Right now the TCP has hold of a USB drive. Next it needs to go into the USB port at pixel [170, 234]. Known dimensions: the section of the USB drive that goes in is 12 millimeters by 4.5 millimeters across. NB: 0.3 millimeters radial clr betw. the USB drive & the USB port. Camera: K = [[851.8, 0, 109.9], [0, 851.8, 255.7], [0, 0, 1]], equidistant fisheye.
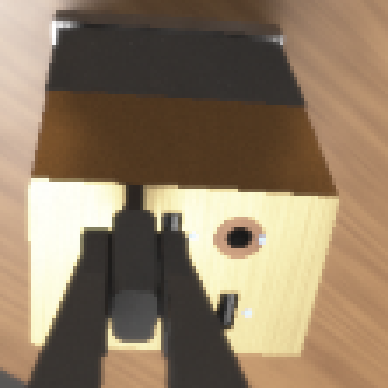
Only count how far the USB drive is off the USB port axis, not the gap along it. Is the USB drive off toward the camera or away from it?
toward

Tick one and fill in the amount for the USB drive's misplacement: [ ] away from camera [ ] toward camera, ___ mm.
Toward camera, 8.1 mm

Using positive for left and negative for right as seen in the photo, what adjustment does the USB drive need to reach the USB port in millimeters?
-8.2 mm

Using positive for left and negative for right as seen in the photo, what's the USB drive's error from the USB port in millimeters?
+8.2 mm
